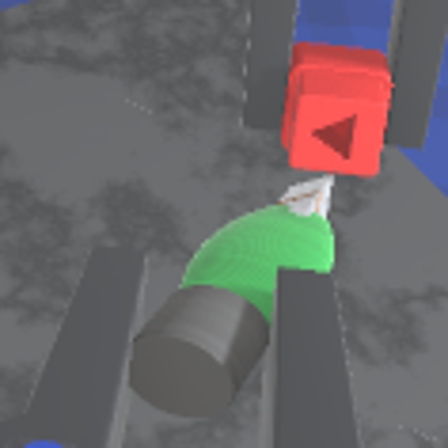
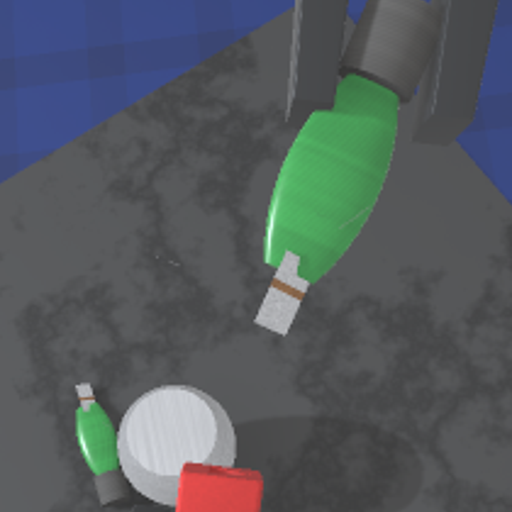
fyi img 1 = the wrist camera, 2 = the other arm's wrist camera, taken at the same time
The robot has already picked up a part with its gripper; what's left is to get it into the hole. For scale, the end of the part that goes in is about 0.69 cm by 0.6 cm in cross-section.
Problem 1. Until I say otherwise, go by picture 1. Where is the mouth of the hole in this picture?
(337, 136)

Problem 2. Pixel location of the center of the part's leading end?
(317, 192)

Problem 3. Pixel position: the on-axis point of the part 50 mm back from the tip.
(199, 346)

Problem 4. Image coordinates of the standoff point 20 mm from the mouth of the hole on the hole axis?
(342, 185)

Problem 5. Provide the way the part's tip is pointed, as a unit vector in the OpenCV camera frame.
[0.39, -0.36, 0.85]

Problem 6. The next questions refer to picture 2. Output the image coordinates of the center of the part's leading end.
(264, 326)

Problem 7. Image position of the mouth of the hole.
(222, 471)

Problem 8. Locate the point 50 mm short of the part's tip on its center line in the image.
(389, 50)

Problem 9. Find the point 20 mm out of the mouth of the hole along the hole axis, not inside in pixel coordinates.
(236, 362)

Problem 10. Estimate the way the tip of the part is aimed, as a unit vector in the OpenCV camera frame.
[-0.41, 0.90, 0.15]

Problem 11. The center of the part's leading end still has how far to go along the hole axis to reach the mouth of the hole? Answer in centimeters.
2.7 cm

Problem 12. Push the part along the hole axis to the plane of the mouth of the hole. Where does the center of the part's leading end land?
(245, 475)

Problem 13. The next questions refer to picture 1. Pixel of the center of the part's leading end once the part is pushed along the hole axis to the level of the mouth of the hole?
(314, 125)

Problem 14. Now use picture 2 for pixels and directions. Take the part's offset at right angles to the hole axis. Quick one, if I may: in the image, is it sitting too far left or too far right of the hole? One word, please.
right

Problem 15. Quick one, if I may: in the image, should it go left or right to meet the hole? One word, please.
left

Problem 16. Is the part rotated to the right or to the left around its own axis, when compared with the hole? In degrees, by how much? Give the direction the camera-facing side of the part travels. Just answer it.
0.0°

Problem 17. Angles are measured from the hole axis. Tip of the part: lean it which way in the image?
Right
